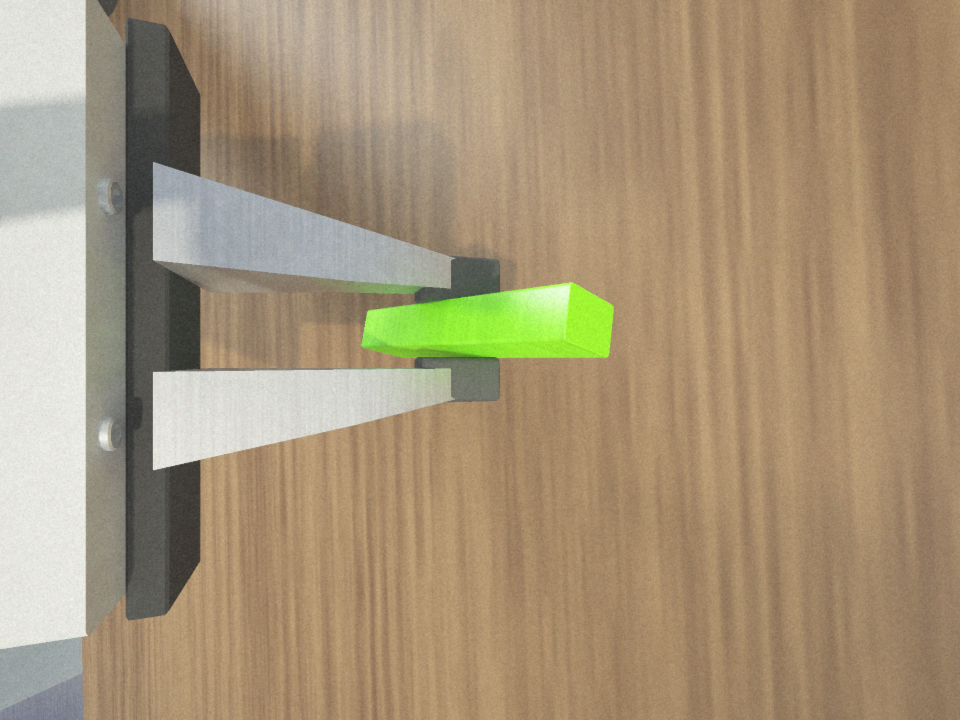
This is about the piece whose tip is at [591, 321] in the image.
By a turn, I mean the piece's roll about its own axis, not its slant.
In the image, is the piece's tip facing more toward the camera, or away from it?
toward

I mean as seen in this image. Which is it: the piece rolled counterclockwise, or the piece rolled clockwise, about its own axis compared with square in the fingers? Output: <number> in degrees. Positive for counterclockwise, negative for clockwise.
-11
